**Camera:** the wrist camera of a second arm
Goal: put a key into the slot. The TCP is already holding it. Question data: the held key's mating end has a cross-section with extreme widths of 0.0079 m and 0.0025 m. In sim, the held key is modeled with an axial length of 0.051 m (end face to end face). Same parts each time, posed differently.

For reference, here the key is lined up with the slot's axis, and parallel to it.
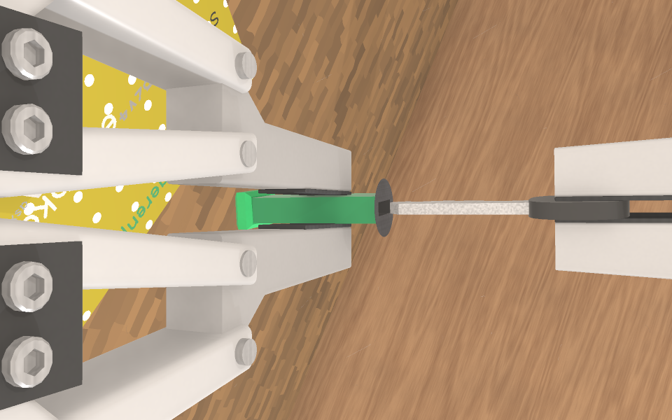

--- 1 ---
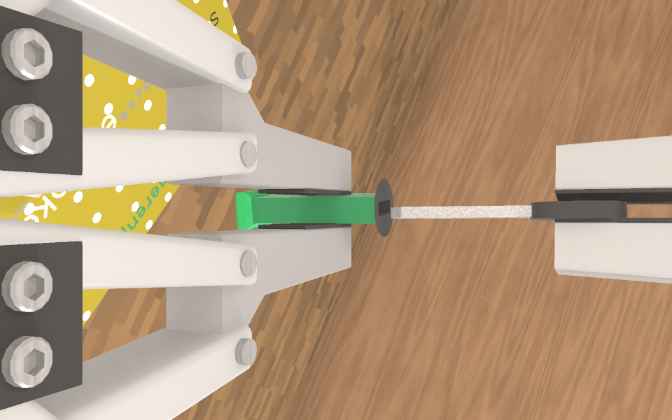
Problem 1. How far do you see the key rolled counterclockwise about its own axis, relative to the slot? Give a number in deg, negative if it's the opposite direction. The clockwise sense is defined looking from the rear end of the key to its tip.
-8
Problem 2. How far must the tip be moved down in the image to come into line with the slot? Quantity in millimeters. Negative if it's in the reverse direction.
-1.3
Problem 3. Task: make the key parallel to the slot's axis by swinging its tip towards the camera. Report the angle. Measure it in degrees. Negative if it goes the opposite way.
-7
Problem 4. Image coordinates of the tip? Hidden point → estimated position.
x=391, y=213

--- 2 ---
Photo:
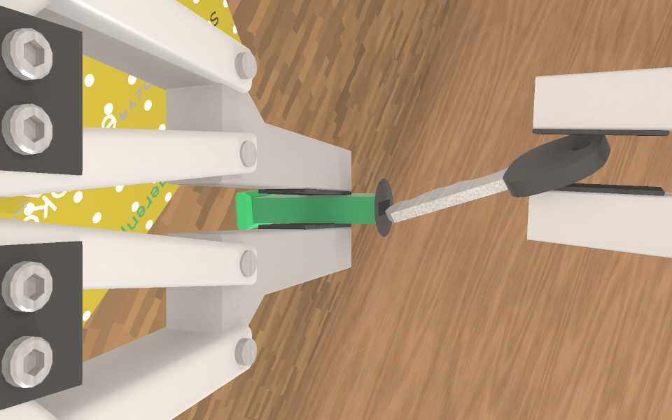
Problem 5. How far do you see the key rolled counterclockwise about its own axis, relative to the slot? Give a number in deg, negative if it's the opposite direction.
20
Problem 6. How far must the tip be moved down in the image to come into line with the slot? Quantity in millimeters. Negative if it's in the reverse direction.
-1.5
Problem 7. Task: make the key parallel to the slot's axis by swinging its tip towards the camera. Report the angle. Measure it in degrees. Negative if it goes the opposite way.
16
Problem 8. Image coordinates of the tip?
x=389, y=213

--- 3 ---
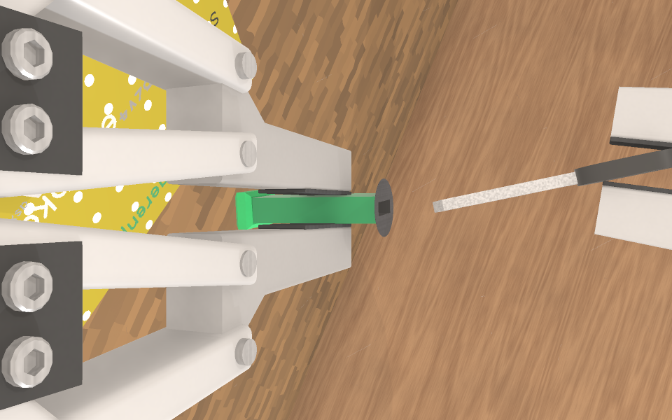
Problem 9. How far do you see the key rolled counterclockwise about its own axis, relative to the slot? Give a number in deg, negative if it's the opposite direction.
-4
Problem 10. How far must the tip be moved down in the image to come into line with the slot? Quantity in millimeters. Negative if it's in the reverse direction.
0.0
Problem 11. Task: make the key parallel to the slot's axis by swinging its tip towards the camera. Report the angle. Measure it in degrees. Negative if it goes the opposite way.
1
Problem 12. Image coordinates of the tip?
x=434, y=207

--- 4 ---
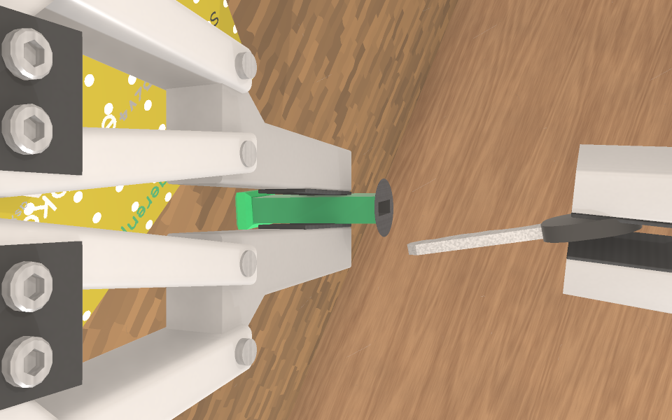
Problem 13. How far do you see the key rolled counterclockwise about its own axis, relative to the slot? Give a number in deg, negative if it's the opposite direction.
1
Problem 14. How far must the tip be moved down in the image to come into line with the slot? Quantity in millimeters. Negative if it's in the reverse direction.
-9.8
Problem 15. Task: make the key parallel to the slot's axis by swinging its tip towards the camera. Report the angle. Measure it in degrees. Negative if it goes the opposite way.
3
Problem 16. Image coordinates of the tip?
x=409, y=248

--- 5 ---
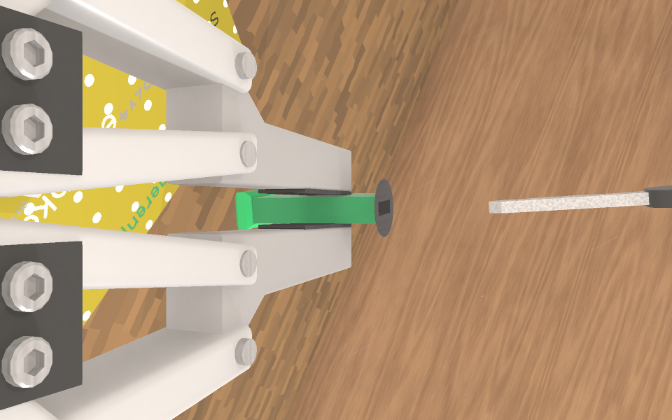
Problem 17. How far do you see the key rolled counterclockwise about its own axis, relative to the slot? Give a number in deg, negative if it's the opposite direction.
-1
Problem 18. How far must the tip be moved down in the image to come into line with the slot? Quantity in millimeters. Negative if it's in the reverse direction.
0.0
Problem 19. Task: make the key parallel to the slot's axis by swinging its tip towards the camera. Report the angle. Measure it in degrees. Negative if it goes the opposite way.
-3
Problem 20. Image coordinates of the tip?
x=489, y=207

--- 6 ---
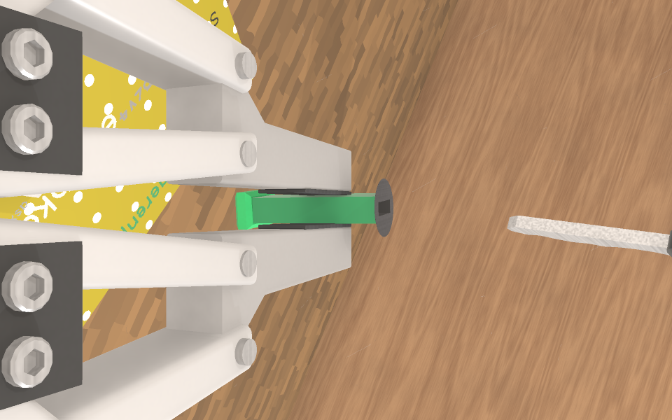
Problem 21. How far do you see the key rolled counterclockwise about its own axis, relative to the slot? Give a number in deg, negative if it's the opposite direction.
-20
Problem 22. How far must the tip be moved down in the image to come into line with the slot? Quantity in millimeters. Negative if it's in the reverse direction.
-3.7
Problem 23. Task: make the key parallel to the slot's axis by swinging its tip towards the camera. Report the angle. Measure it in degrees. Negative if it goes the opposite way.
17
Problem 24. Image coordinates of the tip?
x=510, y=224
